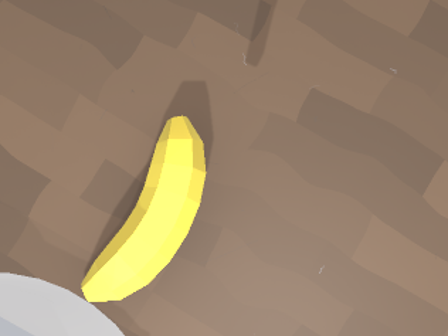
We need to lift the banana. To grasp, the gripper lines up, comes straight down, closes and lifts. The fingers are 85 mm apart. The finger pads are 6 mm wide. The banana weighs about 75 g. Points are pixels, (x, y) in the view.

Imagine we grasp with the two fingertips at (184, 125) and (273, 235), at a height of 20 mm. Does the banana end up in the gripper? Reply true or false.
false
